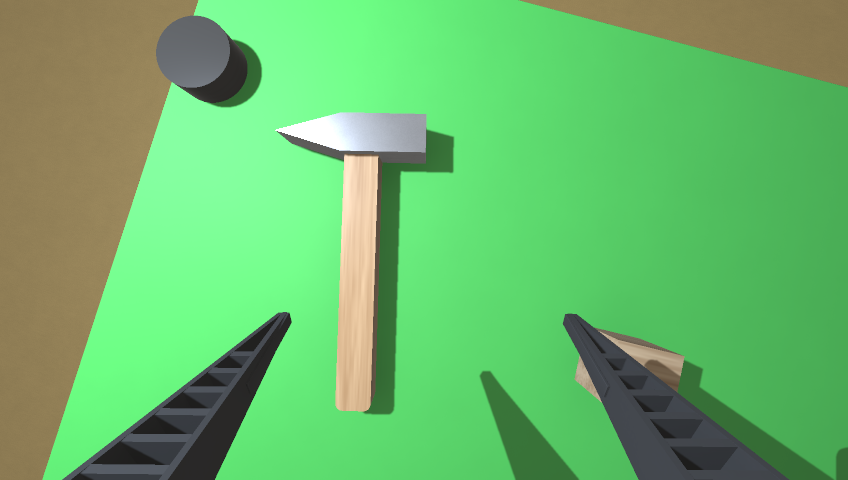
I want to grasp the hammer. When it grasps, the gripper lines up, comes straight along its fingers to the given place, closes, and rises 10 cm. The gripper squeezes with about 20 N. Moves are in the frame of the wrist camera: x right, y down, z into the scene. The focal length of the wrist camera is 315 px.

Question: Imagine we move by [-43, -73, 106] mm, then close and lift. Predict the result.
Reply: It's held firmly, and lifts cleanly.

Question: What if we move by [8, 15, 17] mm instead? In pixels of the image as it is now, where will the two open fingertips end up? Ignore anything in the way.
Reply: [325, 343] and [563, 344]

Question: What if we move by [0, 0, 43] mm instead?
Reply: [326, 296] and [525, 297]
